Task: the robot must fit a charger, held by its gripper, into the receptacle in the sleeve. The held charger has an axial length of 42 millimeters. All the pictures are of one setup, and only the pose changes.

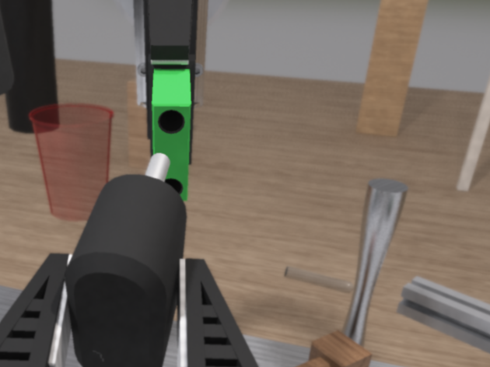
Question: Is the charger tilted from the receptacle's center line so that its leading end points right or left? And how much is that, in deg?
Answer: 10.2° right

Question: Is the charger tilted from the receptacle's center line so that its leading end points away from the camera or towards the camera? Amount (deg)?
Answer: 0.5° towards

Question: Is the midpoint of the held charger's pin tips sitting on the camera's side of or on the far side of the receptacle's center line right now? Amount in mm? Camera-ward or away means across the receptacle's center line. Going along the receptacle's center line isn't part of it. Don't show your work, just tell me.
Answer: 2.9 mm to the far side
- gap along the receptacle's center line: 11.2 mm

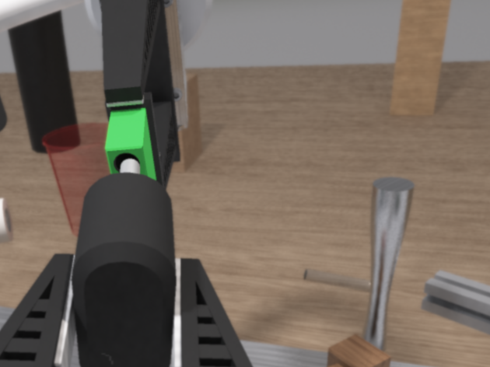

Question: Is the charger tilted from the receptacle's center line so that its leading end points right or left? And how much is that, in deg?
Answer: 1.4° left

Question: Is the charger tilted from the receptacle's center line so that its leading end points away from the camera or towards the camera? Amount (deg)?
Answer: 5.0° away

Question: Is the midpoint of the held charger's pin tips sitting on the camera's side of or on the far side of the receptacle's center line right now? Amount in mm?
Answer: 3.1 mm to the camera's side
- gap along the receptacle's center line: 6.3 mm

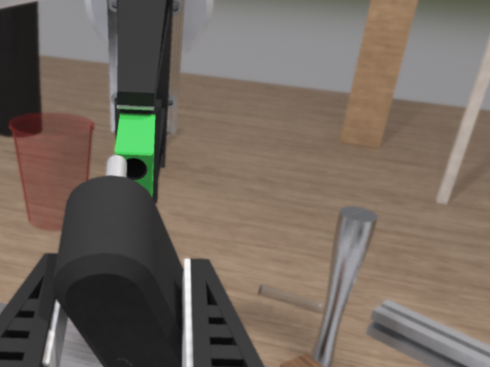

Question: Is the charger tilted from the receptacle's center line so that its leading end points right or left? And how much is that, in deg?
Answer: 1.9° left

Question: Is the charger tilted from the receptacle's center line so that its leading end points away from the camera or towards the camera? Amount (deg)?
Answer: 0.9° away

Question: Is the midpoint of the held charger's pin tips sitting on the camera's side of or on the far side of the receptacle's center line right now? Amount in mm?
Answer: 5.3 mm to the camera's side
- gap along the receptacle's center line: 4.4 mm

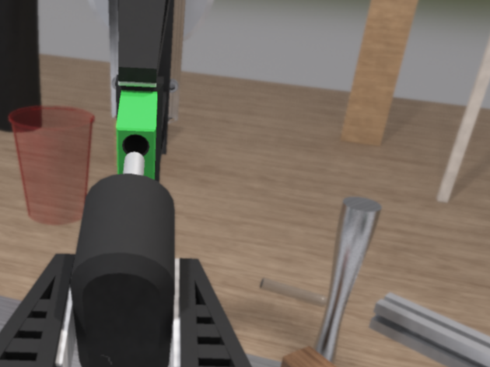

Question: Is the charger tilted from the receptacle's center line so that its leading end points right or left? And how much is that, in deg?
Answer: 0.0°

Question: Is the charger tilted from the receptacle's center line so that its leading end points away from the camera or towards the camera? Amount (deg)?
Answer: 0.0°

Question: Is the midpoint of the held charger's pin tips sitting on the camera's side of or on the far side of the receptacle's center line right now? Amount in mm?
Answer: 0.0 mm
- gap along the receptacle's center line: 5.2 mm

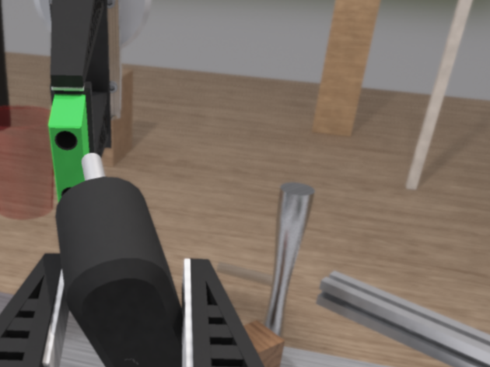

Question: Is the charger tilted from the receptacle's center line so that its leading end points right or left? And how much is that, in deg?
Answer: 10.4° left

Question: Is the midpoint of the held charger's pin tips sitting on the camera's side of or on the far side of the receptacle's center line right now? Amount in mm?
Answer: 16.8 mm to the camera's side
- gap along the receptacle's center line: 30.0 mm

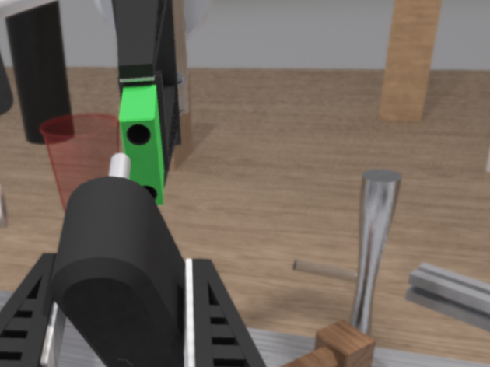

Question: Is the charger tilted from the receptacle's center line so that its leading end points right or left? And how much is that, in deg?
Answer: 0.2° left

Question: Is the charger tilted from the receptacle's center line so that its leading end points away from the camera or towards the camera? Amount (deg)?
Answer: 0.8° towards

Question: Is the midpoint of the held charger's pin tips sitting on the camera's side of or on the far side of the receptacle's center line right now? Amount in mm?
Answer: 6.1 mm to the camera's side
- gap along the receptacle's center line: 19.5 mm

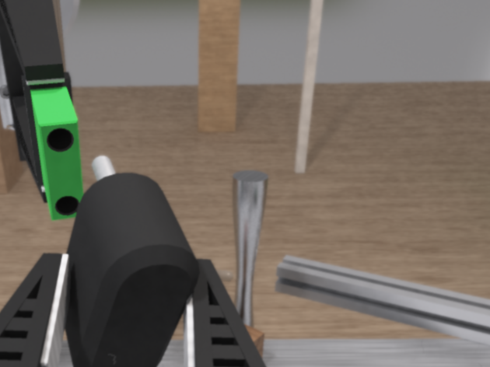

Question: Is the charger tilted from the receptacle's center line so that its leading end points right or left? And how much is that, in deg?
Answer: 0.7° left

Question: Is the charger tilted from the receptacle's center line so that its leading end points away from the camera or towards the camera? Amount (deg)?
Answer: 0.2° away

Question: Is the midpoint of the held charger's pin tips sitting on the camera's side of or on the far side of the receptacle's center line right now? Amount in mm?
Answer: 1.0 mm to the far side
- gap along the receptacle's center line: 10.7 mm

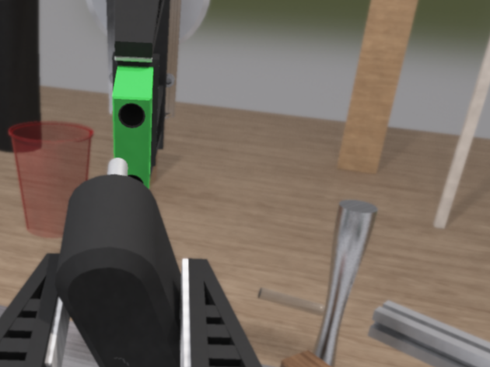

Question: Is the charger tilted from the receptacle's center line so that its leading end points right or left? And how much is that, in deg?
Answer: 2.2° left

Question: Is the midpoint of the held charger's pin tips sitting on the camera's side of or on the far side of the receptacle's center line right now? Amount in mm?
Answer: 6.1 mm to the far side
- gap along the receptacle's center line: 10.8 mm
